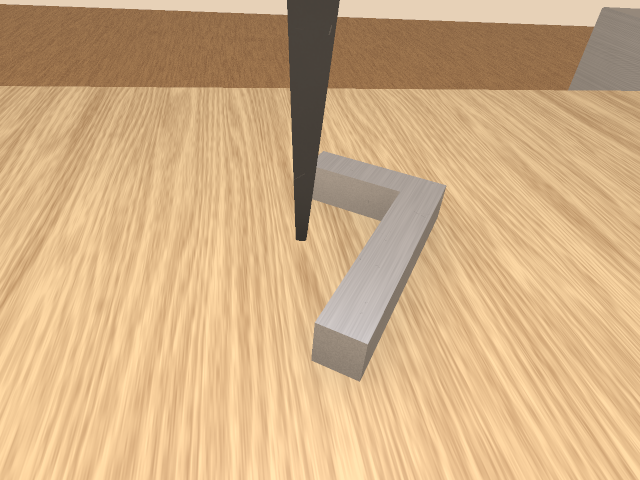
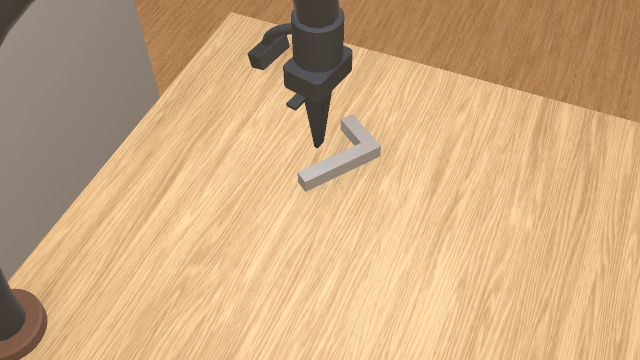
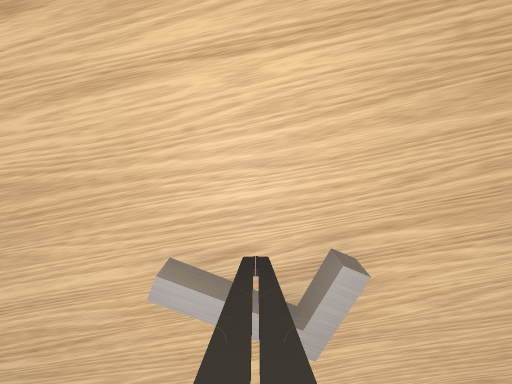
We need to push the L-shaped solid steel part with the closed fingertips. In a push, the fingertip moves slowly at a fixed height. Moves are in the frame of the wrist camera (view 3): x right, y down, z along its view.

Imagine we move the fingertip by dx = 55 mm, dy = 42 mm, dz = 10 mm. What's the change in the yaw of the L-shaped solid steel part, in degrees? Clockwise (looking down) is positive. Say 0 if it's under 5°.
16
